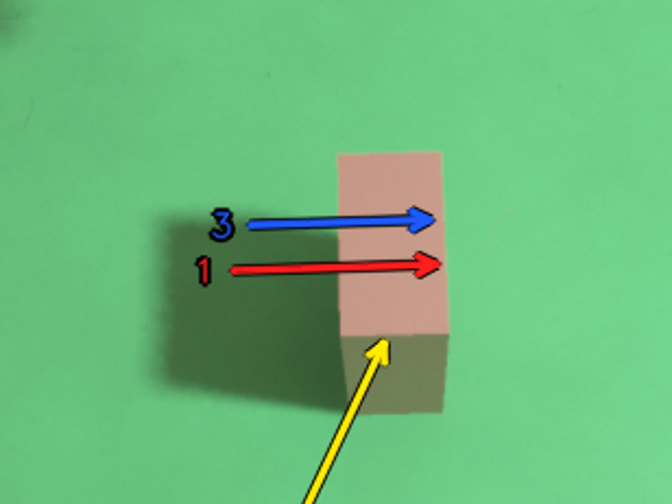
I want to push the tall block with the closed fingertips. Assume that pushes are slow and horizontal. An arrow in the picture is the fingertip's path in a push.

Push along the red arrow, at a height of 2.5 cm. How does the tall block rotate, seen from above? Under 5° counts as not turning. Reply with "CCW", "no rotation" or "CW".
CW
